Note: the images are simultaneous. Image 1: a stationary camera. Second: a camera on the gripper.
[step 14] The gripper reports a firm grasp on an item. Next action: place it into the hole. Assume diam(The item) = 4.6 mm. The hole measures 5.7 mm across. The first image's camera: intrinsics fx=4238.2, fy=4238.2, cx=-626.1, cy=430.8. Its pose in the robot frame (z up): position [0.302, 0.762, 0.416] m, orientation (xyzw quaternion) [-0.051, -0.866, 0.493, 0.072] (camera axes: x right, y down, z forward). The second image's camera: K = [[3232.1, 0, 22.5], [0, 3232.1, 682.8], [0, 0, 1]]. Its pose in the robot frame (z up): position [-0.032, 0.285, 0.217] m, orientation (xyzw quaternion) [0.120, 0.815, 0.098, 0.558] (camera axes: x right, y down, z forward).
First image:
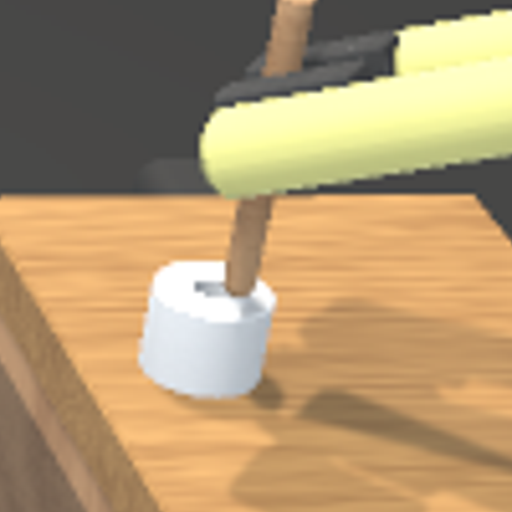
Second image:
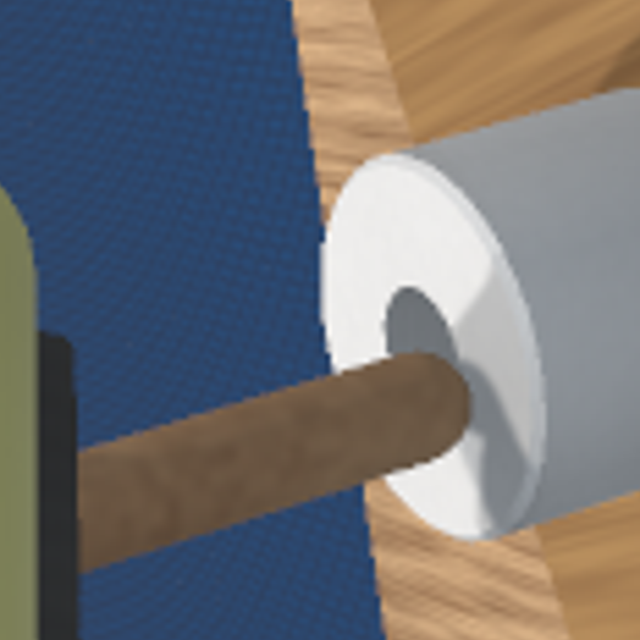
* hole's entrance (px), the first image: (214, 289)
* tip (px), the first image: (236, 295)
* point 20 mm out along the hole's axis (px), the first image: (240, 158)
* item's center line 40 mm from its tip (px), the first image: (290, 29)
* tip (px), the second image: (461, 393)
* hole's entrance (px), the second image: (421, 353)
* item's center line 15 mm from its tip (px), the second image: (144, 492)
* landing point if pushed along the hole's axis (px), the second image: (464, 392)
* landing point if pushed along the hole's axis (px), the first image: (236, 296)
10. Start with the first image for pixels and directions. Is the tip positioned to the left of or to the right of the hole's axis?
right
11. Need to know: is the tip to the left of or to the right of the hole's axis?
right
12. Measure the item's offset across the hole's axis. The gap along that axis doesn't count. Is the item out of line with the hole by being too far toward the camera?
Yes
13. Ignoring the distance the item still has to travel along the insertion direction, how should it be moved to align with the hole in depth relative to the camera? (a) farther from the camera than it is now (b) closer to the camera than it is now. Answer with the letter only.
a
